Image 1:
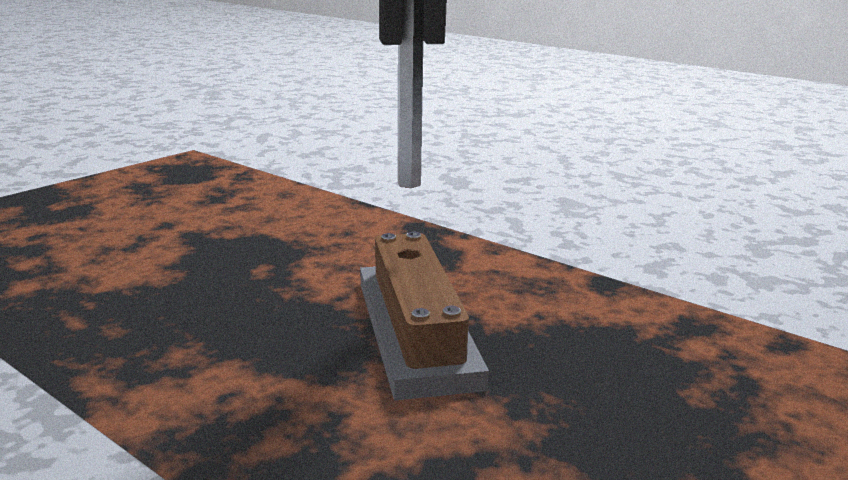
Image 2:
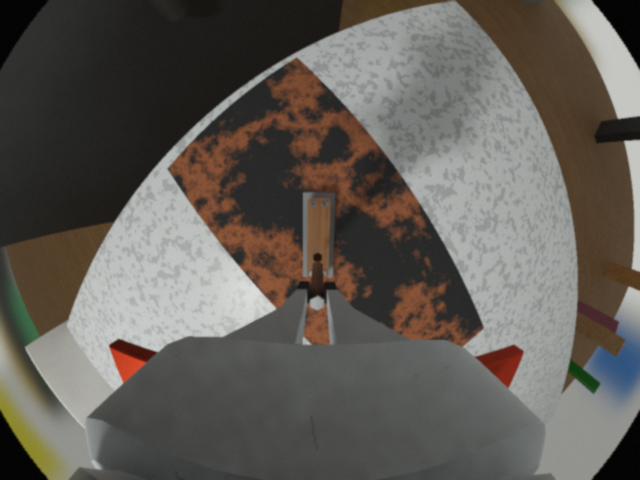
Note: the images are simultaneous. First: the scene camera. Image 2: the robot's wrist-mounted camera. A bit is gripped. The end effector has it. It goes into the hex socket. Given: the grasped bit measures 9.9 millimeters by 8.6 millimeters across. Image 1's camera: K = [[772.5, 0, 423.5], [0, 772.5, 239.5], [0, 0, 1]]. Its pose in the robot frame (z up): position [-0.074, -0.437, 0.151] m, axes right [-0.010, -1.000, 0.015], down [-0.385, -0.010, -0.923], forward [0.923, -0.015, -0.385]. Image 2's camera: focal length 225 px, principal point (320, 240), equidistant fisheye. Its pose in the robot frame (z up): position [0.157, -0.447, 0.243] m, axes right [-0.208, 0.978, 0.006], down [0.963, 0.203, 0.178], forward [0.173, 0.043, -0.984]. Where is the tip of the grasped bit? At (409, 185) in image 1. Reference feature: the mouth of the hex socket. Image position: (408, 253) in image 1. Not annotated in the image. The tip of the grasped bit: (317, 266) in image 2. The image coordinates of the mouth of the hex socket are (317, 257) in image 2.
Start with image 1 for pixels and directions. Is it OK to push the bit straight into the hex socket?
Yes. It's lined up and straight, so slide it straight in.
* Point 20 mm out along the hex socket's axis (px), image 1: (409, 207)
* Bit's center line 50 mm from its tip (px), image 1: (410, 55)
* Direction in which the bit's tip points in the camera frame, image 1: [-0.02, 0.92, 0.38]
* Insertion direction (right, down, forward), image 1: [-0.01, 0.92, 0.38]
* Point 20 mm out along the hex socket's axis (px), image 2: (317, 263)
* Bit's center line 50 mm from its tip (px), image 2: (317, 288)
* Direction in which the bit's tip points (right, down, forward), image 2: [0.00, -0.18, 0.98]
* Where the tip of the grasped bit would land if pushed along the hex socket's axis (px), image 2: (317, 257)
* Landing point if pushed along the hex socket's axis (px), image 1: (408, 253)
